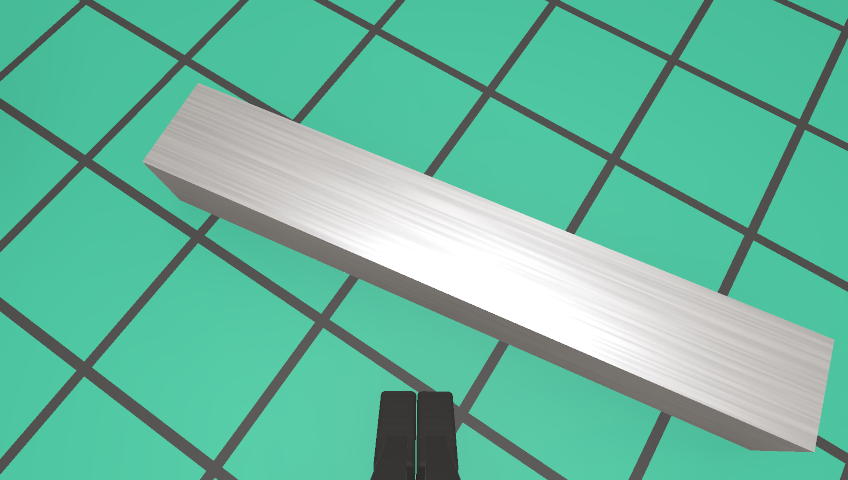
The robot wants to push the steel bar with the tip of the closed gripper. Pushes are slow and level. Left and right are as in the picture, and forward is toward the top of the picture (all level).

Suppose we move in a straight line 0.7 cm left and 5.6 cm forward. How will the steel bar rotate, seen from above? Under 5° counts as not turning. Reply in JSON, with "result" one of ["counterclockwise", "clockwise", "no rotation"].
{"result": "clockwise"}

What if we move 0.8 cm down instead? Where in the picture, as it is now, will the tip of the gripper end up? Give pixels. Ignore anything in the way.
(416, 420)

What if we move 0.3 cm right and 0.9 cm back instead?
(432, 463)

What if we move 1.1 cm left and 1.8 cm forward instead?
(366, 333)
